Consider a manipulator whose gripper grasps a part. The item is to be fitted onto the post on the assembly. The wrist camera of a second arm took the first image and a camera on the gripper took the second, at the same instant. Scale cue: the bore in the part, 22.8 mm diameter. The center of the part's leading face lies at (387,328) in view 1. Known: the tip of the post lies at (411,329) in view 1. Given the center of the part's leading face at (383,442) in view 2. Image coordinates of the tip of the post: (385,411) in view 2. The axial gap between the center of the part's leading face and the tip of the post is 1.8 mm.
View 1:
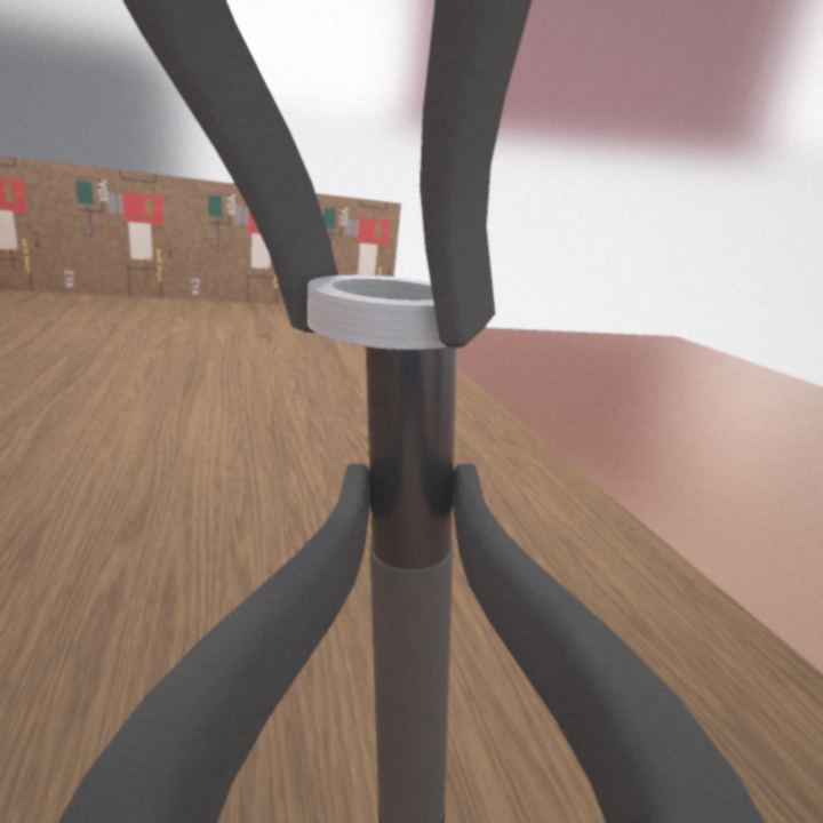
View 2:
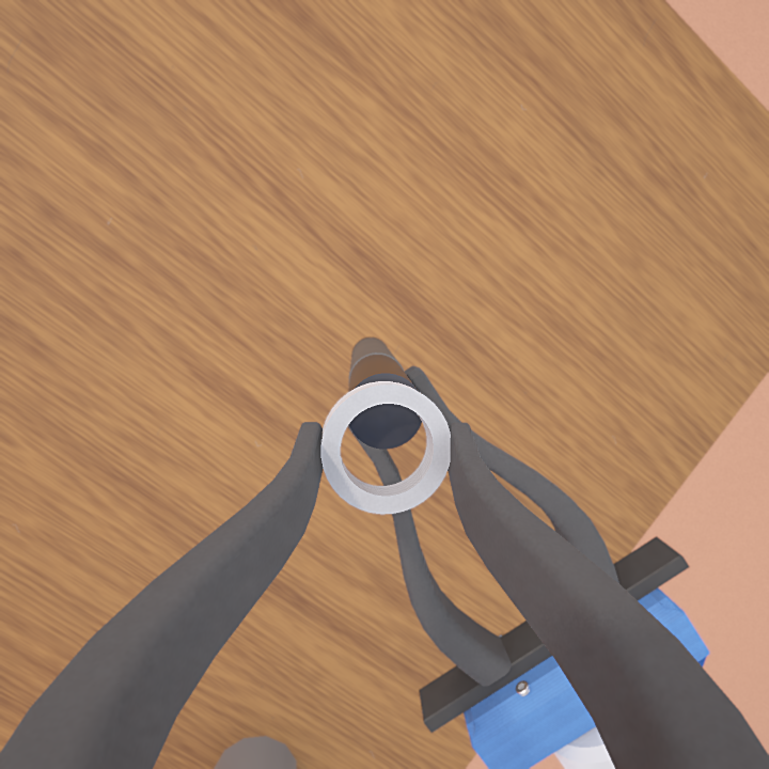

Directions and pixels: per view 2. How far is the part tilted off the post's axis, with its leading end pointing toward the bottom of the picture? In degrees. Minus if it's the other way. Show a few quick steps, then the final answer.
Leading end at (383,442)
10 mm back along its center line: (388,452)
If it were straight, that would be at (385,453)
The difference has a component of 1.5 px toward the top of the picture
At about 4.09 px/mm, that's 1.5 / 4.09 = 0.4 mm
Its tail end leans asin(0.4 / 10) = 2° that way, so its leading end points toward the bottom of the picture
Answer: 2
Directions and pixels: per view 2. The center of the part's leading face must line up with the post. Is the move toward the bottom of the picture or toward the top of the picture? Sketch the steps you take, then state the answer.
Leading end at (383,442), post at (385,411)
Gap along the axis ≈ 1.8 mm
Pushed straight on, it lands at (382,441)
Its miss has a component of 29.4 px toward the bottom of the picture
Scale that way ≈ 3.77 px/mm
Offset = 29.4 / 3.77 = 7.8 mm
Answer: Up
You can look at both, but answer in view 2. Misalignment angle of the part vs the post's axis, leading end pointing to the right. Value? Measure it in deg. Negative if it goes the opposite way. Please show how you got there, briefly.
Leading end at (383,442)
10 mm back along its center line: (388,452)
If it were straight, that would be at (385,453)
The difference has a component of 3.3 px to the right
At about 4.22 px/mm, that's 3.3 / 4.22 = 0.8 mm
Its tail end leans asin(0.8 / 10) = 5° that way, so its leading end points to the left
Answer: -5
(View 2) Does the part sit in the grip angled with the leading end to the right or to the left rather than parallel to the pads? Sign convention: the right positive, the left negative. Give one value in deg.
-8
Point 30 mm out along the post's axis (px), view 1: (411,177)
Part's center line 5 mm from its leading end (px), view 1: (389,303)
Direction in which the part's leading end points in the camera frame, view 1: [-0.09, 0.92, 0.38]
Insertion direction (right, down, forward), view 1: [0.00, 0.93, 0.36]
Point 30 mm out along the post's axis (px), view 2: (393,442)
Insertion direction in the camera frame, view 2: [-0.05, -0.15, 0.99]
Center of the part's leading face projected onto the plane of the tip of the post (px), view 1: (387,336)
